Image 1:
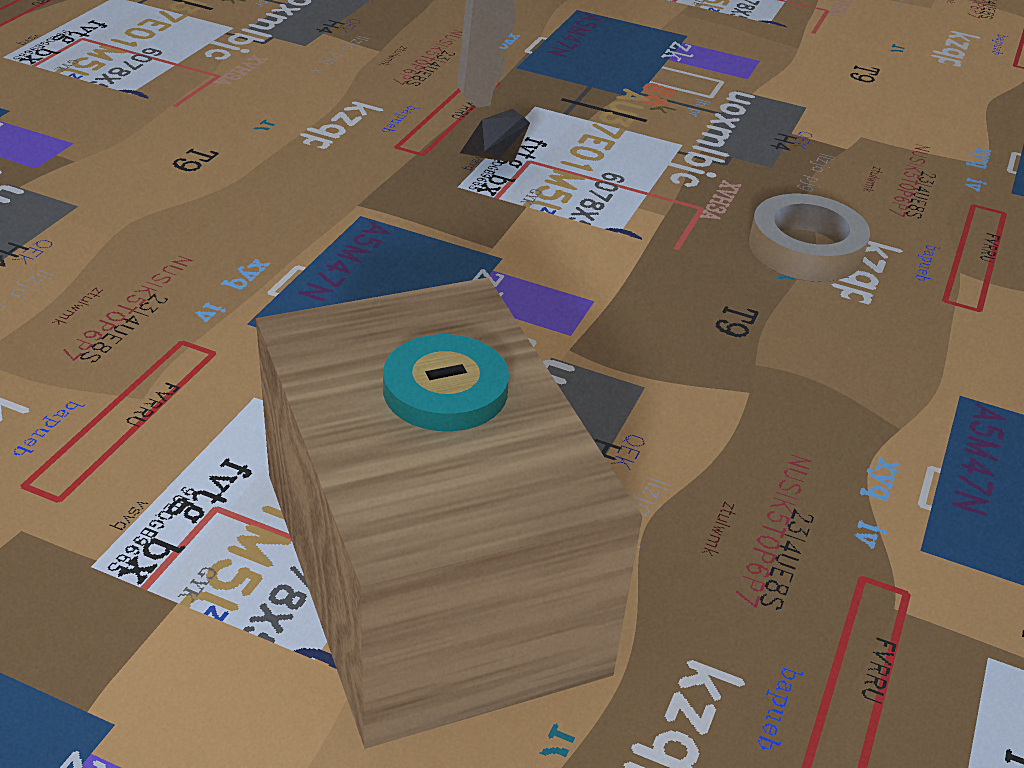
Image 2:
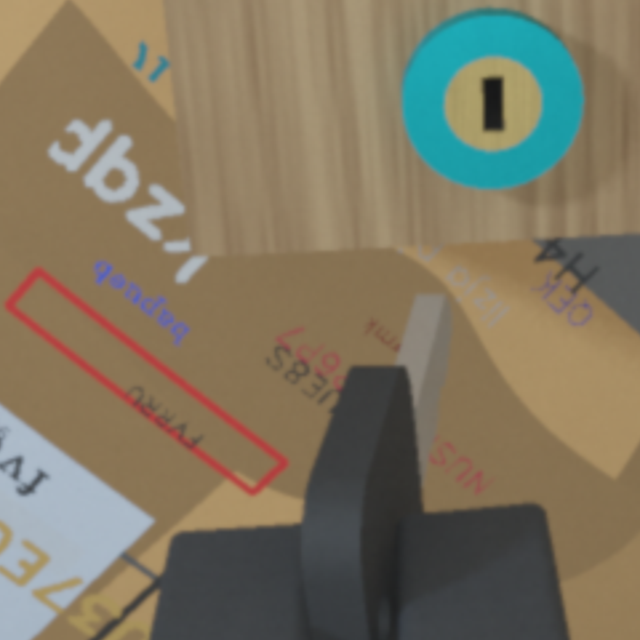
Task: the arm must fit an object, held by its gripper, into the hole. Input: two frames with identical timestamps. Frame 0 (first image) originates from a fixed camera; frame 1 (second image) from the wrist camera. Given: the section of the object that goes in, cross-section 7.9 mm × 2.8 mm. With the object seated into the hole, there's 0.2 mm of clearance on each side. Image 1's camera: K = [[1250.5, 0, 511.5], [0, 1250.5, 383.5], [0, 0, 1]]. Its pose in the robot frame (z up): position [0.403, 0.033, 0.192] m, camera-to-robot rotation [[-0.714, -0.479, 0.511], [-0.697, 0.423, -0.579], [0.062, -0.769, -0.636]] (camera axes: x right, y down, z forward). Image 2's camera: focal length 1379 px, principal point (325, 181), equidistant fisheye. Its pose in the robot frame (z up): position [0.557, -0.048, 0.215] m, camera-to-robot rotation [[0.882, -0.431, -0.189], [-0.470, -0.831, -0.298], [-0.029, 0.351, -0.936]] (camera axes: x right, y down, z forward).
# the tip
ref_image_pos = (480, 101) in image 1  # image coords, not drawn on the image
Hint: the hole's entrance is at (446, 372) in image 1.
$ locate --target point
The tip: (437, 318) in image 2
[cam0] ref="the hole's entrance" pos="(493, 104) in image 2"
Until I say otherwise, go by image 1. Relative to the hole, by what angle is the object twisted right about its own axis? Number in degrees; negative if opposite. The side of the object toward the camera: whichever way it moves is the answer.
3

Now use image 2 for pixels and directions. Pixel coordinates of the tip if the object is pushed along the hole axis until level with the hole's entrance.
(415, 109)

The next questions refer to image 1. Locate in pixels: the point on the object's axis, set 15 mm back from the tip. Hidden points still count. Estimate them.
(490, 23)

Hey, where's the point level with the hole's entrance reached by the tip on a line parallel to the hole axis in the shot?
(465, 405)

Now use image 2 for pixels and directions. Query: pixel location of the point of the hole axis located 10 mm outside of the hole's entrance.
(499, 126)

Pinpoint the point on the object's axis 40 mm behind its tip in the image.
(372, 563)

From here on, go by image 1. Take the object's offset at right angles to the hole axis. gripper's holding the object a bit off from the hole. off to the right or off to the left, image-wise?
to the right

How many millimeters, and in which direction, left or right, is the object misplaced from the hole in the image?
4 mm, right

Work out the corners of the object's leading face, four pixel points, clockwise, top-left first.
(470, 97), (484, 95), (490, 105), (477, 107)

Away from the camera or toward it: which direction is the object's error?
Toward the camera.

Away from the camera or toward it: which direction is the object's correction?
Away from the camera.

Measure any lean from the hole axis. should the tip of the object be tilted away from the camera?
no

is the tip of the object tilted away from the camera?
yes

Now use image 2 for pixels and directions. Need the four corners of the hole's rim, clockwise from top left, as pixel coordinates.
(481, 76), (503, 75), (504, 131), (483, 132)

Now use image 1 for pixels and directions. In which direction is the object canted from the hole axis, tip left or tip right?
left

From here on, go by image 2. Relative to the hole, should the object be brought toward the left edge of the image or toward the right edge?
It should be brought toward the right edge.

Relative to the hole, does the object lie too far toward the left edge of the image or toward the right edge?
It lies too far toward the left edge.
